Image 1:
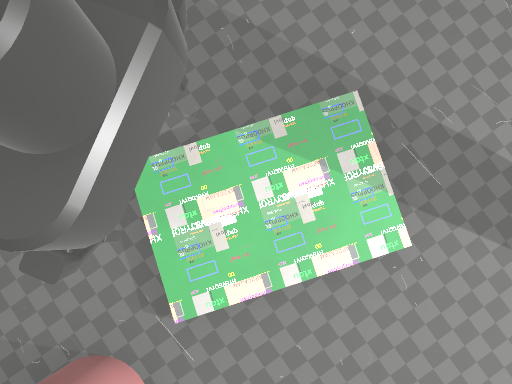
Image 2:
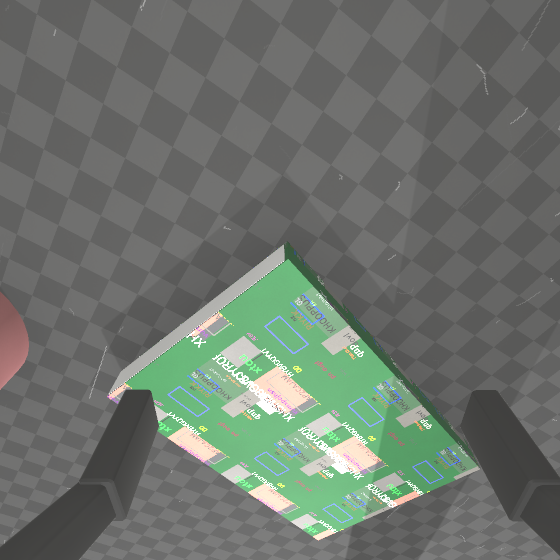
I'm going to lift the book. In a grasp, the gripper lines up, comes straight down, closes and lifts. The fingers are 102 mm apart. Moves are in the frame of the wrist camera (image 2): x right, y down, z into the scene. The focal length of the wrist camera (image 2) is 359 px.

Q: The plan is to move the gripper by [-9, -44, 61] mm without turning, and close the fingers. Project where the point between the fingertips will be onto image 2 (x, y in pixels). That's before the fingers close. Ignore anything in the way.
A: [282, 277]

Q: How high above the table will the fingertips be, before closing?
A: 8 mm

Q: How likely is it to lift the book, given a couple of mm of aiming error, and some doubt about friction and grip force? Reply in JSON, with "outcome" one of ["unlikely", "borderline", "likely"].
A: {"outcome": "unlikely"}
